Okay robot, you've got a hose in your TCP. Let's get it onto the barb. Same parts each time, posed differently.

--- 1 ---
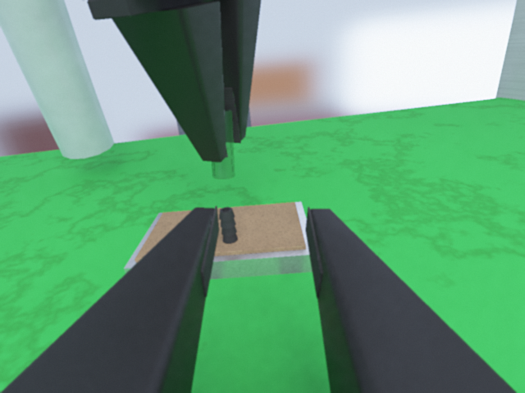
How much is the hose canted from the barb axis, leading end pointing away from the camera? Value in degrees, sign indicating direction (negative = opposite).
-4

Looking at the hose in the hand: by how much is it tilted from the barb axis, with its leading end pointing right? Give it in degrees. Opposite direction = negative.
-4
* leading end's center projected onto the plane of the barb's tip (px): (228, 210)

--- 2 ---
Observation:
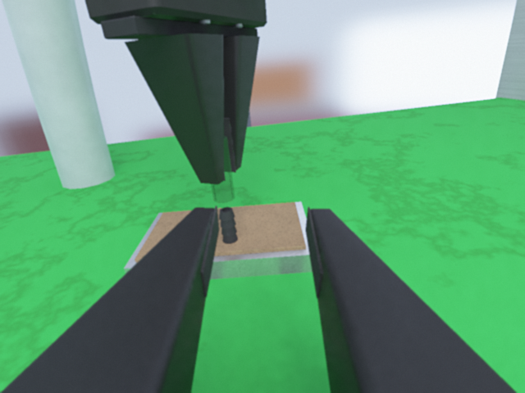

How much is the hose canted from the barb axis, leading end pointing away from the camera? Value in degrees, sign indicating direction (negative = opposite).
0

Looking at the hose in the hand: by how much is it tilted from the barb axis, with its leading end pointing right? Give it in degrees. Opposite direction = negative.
0
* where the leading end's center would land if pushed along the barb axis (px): (225, 209)

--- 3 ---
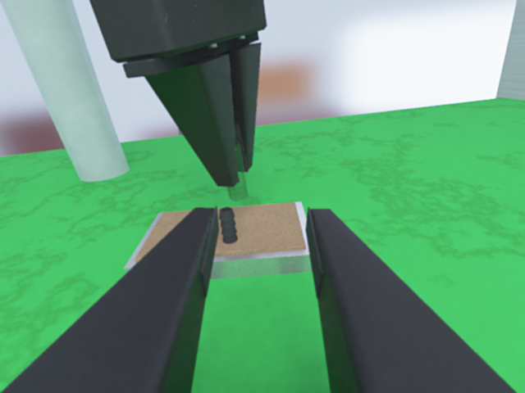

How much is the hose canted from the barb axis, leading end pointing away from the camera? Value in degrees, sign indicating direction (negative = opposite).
7

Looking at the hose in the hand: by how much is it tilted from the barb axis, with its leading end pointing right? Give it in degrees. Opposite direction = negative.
3
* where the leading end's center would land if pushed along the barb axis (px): (238, 197)

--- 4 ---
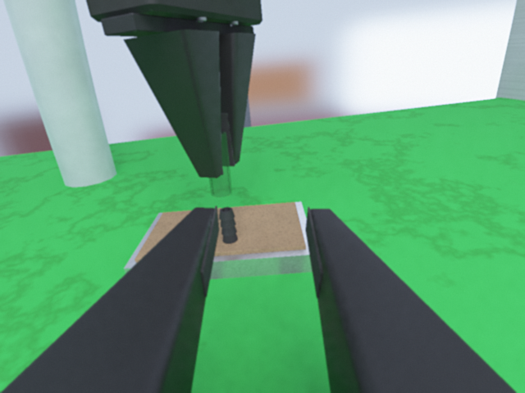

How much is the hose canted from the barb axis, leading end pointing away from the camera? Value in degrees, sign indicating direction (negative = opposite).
-3

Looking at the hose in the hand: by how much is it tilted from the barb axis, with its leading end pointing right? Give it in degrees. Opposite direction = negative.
-2
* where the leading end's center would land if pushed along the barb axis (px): (223, 206)

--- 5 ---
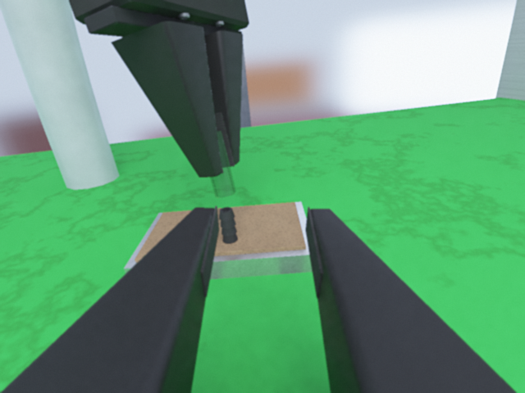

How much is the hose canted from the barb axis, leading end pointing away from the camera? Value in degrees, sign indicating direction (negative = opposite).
-7

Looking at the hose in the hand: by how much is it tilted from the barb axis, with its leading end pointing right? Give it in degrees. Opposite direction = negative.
6
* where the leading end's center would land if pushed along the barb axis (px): (227, 208)

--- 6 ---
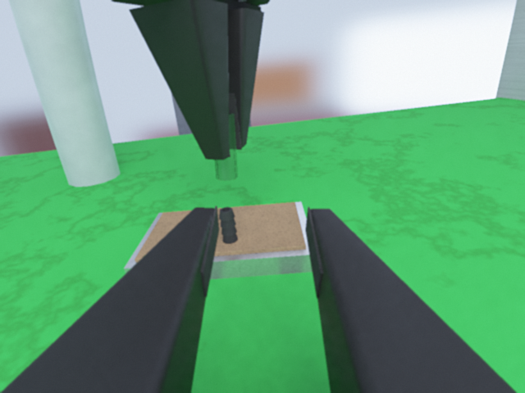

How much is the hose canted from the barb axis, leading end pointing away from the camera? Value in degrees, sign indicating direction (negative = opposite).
-4

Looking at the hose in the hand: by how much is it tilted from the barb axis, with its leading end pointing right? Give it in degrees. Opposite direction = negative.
-4
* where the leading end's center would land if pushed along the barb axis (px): (231, 207)

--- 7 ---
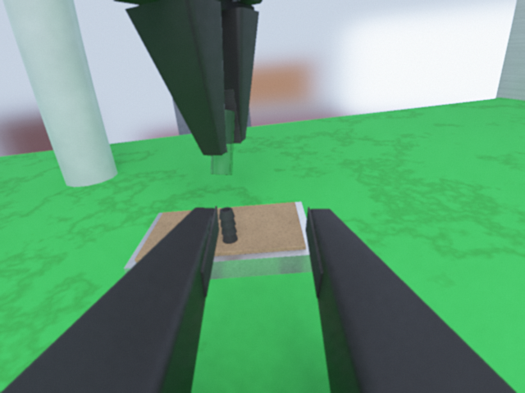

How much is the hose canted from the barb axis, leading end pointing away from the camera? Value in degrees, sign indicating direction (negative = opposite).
-18

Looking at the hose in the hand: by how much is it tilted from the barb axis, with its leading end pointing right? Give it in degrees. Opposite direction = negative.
-10
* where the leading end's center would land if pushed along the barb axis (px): (226, 207)
